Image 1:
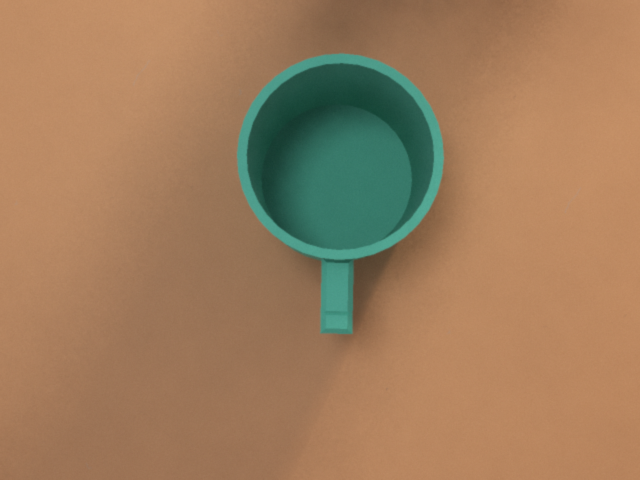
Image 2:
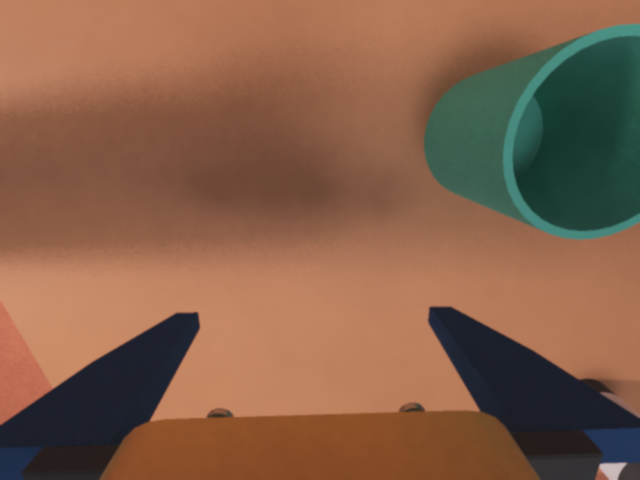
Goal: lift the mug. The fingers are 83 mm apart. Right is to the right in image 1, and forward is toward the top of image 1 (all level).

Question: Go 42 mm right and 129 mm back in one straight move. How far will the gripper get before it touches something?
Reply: All the way
